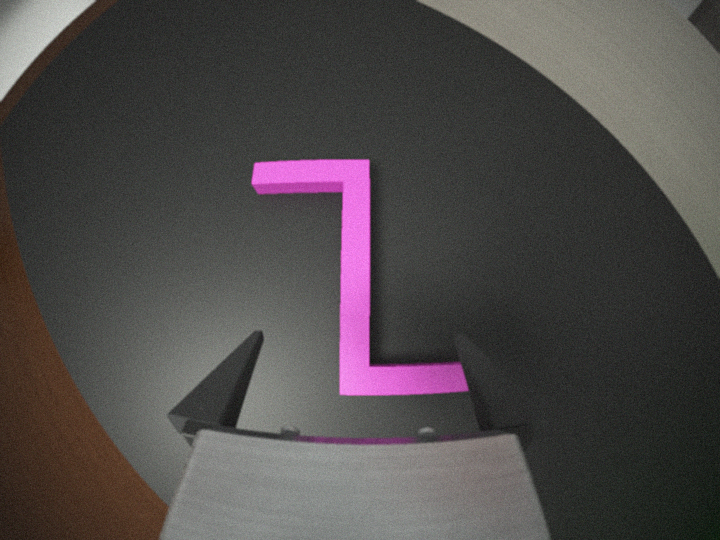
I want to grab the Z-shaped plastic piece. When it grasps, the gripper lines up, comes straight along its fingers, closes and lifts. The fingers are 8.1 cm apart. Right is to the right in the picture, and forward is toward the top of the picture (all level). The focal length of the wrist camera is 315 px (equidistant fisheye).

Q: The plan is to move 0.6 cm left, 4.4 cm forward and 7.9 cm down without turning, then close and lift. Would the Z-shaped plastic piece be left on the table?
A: No.

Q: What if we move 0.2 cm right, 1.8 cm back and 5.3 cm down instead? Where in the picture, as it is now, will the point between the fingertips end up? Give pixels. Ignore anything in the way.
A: (363, 367)

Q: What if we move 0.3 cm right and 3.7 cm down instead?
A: (364, 337)

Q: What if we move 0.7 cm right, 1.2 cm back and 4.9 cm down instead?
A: (372, 358)

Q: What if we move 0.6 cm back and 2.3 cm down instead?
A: (359, 350)

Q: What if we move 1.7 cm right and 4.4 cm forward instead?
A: (397, 234)

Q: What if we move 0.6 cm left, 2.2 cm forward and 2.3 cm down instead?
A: (346, 292)

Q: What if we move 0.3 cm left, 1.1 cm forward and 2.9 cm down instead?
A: (353, 315)

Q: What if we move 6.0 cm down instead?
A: (359, 337)
